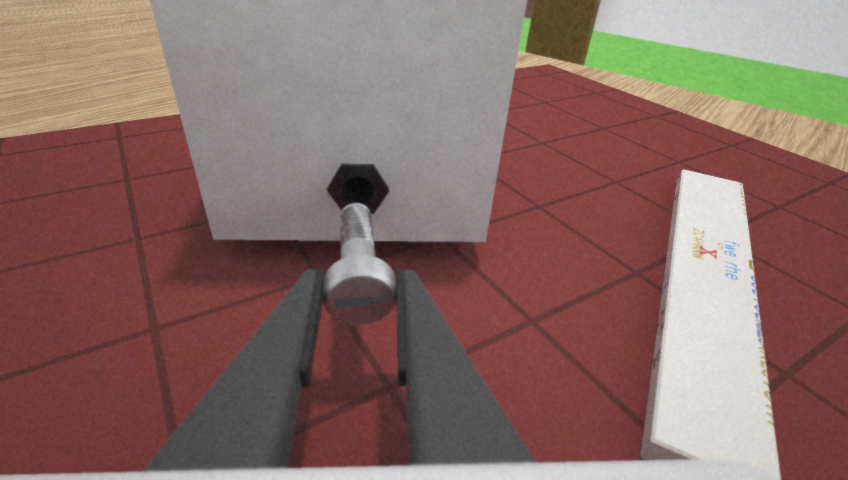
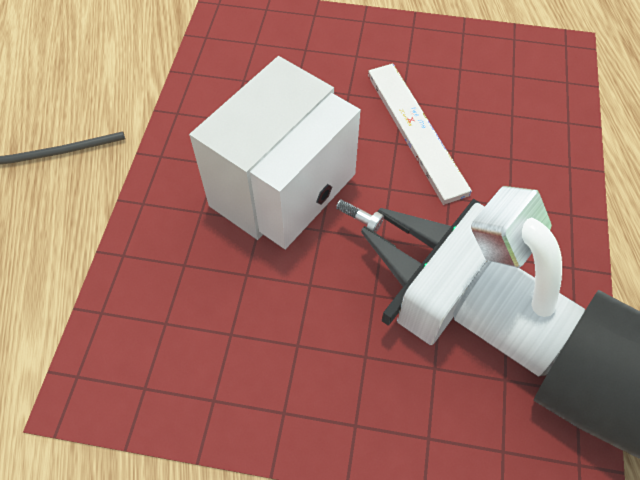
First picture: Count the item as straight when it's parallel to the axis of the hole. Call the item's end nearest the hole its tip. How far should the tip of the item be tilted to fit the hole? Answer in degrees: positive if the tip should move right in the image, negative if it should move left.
+5°
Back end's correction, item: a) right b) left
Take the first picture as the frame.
b
